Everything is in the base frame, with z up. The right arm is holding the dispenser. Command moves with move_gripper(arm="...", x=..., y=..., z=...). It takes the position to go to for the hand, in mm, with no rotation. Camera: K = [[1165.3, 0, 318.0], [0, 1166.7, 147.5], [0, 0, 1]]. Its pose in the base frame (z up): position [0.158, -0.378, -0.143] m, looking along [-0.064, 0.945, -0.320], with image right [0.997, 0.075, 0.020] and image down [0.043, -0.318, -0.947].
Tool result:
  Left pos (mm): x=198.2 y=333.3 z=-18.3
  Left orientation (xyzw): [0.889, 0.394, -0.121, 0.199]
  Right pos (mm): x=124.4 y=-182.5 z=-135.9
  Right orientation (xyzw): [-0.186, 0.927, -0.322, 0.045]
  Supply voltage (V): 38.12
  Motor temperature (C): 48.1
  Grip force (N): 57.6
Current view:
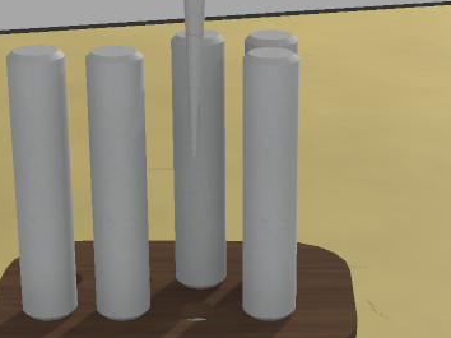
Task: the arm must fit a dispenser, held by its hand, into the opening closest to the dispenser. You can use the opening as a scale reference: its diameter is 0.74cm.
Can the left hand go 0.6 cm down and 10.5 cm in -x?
move_gripper(arm="left", x=93.2, y=333.3, z=-24.3)

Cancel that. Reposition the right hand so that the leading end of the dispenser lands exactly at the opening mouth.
move_gripper(arm="right", x=124.4, y=-182.6, z=-165.8)
